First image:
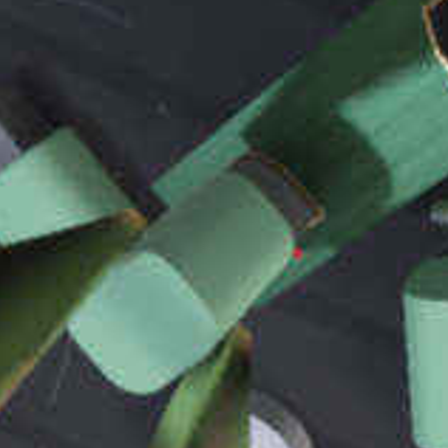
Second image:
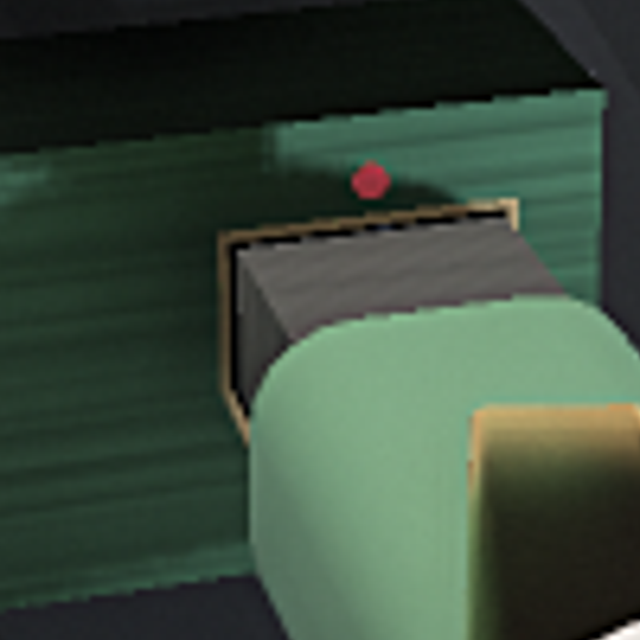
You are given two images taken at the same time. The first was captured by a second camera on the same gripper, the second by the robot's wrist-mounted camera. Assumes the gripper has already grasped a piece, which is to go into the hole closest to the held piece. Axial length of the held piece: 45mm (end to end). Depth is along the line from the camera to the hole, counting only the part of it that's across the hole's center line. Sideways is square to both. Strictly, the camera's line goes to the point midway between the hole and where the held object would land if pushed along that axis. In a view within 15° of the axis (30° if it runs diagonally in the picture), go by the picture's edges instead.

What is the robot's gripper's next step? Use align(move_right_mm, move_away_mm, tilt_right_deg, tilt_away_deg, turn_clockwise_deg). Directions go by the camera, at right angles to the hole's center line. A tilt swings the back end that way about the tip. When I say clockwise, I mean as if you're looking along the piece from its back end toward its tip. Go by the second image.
align(0.0, 0.0, 0, 0, 0)

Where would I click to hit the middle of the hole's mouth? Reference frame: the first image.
(257, 205)

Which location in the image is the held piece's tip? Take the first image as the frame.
(256, 205)

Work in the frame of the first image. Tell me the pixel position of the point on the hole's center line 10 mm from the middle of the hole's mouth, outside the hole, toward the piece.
(235, 228)

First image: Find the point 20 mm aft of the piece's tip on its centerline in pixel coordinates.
(209, 253)

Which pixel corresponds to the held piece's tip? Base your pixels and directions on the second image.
(372, 347)

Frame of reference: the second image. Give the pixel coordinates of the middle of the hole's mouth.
(370, 346)

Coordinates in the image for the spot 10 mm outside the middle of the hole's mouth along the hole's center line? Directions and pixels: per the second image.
(420, 424)

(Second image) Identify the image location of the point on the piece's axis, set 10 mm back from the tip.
(422, 425)

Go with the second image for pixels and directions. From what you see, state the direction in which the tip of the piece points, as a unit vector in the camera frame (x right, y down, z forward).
[-0.28, -0.36, 0.89]

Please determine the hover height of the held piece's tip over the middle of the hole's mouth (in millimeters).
0.2

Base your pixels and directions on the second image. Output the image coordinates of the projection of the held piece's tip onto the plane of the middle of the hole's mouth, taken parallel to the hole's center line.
(371, 346)

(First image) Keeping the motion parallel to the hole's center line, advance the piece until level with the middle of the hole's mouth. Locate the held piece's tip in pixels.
(257, 205)
